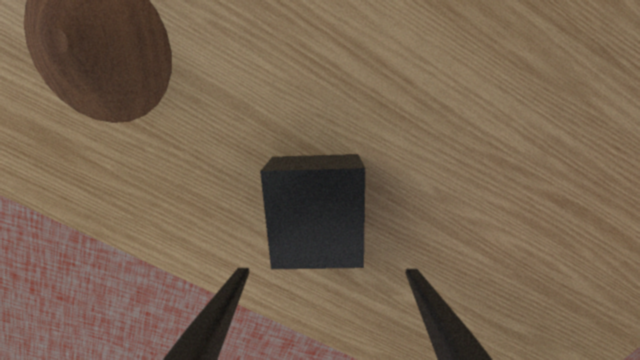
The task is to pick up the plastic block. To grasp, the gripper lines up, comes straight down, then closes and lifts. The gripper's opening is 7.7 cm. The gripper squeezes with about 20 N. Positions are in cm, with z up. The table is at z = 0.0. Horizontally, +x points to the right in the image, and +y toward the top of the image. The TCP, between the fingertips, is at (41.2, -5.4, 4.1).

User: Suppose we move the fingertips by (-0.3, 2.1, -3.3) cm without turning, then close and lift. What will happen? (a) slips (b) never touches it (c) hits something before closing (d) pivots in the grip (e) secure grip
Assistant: e

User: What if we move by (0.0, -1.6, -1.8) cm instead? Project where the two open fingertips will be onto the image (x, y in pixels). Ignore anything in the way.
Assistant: (259, 273) and (393, 274)

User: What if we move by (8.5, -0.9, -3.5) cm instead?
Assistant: (401, 249) and (526, 249)

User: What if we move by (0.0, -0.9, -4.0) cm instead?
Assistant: (267, 242) and (386, 243)

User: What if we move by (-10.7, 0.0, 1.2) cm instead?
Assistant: (14, 282) and (176, 283)

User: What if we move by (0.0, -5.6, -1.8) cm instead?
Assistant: (264, 327) and (388, 329)
